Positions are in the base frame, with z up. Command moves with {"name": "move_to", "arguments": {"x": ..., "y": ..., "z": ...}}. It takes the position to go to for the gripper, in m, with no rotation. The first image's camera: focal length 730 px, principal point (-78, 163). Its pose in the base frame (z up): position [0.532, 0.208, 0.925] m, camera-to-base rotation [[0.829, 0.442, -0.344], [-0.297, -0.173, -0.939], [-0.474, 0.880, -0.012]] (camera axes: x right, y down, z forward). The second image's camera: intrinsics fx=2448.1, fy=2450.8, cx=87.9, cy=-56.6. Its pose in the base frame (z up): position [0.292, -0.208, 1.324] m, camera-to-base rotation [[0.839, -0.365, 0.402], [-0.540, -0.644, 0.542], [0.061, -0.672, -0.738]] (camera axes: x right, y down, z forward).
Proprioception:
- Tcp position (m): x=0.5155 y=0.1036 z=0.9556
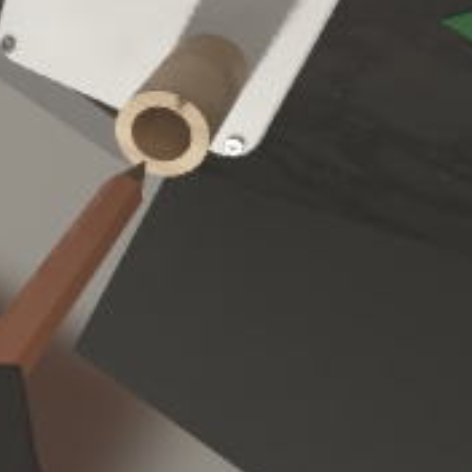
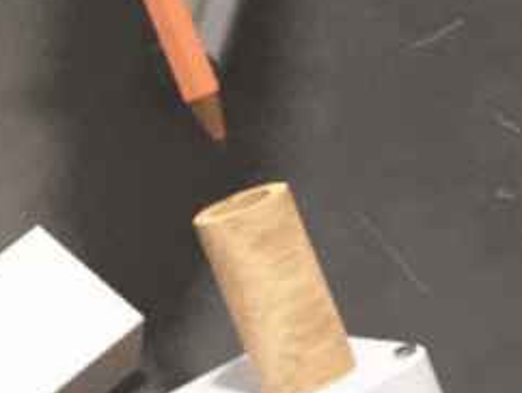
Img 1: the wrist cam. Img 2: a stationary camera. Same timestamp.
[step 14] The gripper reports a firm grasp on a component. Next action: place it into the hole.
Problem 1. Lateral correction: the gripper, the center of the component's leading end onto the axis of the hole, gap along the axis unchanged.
{"name": "move_to", "arguments": {"x": 0.5150, "y": 0.1046, "z": 0.9544}}
